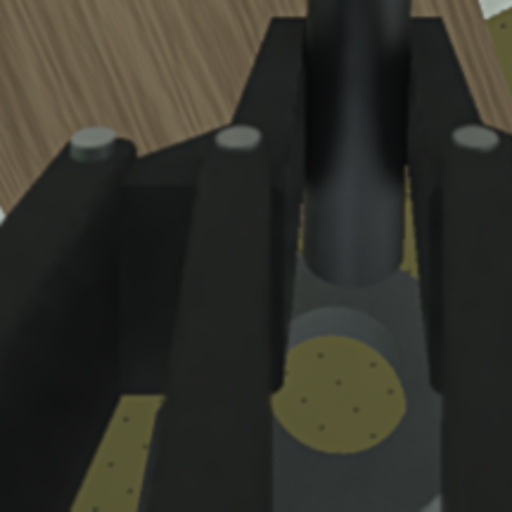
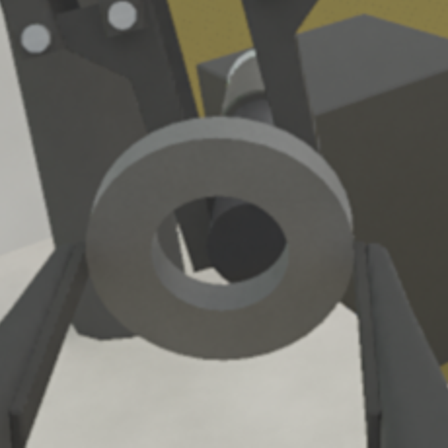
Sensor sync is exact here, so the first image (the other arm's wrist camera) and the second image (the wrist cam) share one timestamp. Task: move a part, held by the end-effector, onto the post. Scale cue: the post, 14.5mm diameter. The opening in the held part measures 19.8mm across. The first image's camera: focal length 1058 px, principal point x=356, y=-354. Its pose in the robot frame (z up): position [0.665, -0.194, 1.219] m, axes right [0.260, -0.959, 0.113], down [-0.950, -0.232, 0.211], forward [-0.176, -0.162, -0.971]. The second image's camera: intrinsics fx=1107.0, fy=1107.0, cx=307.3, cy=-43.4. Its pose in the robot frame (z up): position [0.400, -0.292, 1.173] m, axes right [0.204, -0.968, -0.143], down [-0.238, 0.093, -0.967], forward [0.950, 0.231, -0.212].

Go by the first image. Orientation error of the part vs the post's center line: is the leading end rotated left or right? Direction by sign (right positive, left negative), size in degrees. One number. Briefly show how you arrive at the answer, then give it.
Leading end at x=338, y=375
10 mm back along its center line: x=332, y=424
If it were straight, that would be at x=336, y=440
The difference has a component of 4.8 px left
At about 7.23 px/mm, that's 4.8 / 7.23 = 0.7 mm
Its rear end leans asin(0.7 / 10) = 4° that way, so its leading end points right
=> +4
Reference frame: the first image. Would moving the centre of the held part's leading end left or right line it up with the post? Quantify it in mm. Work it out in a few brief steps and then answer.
Leading end at x=338, y=375, post at x=353, y=250
Gap along the axis ≈ 12.2 mm
Pushed straight on, it lands at x=339, y=294
Its miss has a component of 12.2 px left
Scale that way ≈ 7.23 px/mm
Offset = 12.2 / 7.23 = 1.7 mm
=> right, 1.7 mm
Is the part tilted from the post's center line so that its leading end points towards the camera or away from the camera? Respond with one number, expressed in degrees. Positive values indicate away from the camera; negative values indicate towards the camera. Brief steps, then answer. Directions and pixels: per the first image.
Leading end at x=338, y=375
10 mm back along its center line: x=332, y=424
If it were straight, that would be at x=336, y=440
The difference has a component of 14.3 px away from the camera
At about 6.32 px/mm, that's 14.3 / 6.32 = 2.3 mm
Its rear end leans asin(2.3 / 10) = 13° that way, so its leading end points towards the camera
=> -13
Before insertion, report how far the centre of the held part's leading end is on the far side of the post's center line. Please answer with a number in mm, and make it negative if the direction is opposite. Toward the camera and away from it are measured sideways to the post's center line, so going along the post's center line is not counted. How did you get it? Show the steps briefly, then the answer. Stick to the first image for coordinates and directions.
The first image: leading end at x=338, y=375, post at x=353, y=250
The second image: leading end at x=222, y=229, post at x=252, y=246
Let g be the gap along the axis, d the offset away from the first image's camera, and s the offset to the right in the first image
s ≈ -1.7 mm
In the first image it looks 14.8 mm out along the axis: 0.79 g - 0.61 d = 14.8
In the second image it looks -2.1 mm out along the axis: 0.39 g + 0.86 d - 0.32 s = -2.1
Solving: g = 12.1 mm, d = -8.6 mm
=> -8.6
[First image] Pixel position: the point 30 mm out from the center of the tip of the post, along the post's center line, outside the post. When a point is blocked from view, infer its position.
x=348, y=437
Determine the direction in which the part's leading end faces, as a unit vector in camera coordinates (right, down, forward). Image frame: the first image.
[0.09, -0.93, -0.36]
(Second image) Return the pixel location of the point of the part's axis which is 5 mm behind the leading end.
x=220, y=250
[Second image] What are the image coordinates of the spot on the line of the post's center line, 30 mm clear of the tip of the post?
x=244, y=335
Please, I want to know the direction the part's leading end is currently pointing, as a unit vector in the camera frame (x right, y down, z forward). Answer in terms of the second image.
[-0.01, -0.37, 0.93]
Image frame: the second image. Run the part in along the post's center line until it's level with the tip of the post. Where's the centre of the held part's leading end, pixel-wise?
x=227, y=200
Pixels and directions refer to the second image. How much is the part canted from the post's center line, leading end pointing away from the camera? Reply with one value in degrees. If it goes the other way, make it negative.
-14
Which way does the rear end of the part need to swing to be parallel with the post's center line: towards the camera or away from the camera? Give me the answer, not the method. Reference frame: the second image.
towards
